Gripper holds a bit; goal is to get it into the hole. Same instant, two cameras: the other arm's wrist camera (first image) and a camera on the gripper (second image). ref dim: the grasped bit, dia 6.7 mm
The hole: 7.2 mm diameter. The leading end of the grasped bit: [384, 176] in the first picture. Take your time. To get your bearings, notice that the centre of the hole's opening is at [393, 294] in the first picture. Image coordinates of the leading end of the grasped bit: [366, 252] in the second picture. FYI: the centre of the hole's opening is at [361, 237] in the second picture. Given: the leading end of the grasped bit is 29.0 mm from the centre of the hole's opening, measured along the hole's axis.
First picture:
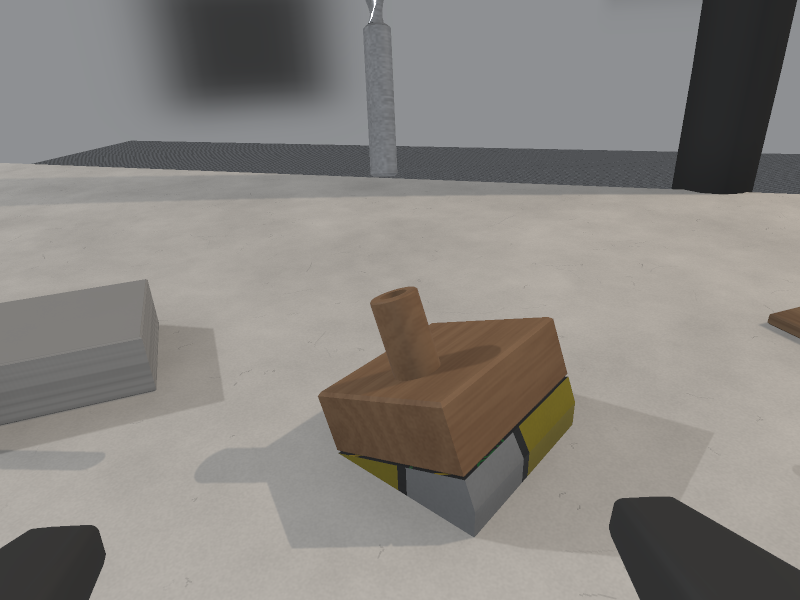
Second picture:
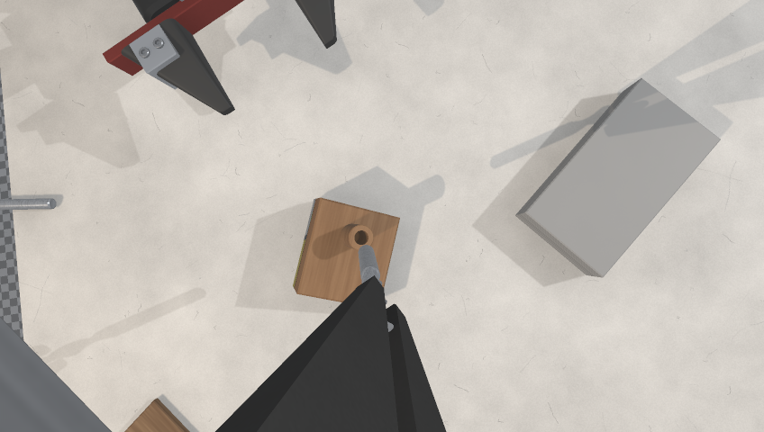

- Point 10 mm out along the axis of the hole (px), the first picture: [381, 257]
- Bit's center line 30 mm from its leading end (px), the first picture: [377, 47]
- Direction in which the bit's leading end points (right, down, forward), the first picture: [0.05, 0.98, 0.18]
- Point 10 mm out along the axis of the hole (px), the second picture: [366, 238]
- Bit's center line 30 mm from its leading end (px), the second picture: [369, 272]
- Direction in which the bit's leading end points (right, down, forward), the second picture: [-0.08, -0.15, 0.98]
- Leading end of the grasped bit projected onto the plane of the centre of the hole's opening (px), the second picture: [351, 247]
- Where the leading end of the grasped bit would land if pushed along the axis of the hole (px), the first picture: [417, 285]

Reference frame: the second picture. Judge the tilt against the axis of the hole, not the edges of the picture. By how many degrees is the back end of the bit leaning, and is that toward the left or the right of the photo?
12°, toward the left.

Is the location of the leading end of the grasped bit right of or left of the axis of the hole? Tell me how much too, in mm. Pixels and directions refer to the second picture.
Left, 5.2 mm

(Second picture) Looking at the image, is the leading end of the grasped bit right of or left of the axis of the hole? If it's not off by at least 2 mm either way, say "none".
Left

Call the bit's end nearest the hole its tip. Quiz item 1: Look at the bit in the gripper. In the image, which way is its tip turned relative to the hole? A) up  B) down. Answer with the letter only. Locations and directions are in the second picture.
A

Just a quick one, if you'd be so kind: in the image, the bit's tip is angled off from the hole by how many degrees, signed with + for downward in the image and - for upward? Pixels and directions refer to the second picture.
-9°

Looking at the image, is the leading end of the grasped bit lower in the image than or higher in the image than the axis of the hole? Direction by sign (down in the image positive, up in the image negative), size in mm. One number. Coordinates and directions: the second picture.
4.5

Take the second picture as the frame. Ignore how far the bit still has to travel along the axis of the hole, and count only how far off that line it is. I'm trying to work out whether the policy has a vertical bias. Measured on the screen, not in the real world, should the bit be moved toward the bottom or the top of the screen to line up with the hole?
Top
